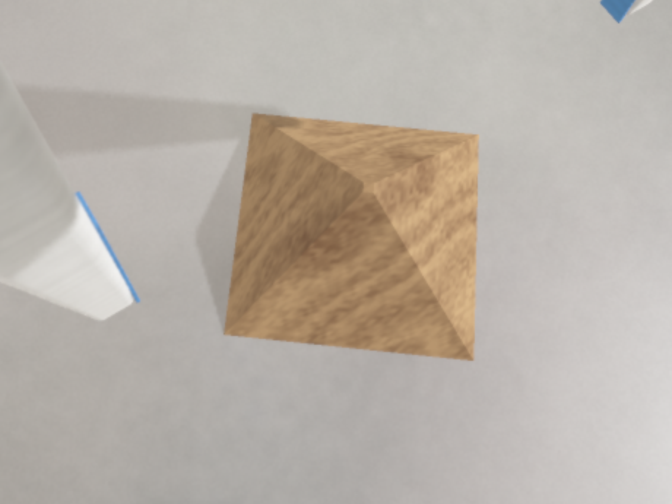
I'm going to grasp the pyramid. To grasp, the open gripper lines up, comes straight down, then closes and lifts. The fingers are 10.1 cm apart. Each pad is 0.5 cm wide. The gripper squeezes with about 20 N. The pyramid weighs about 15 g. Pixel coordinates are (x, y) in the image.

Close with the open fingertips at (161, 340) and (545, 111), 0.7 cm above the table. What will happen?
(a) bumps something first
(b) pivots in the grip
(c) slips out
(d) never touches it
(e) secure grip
c
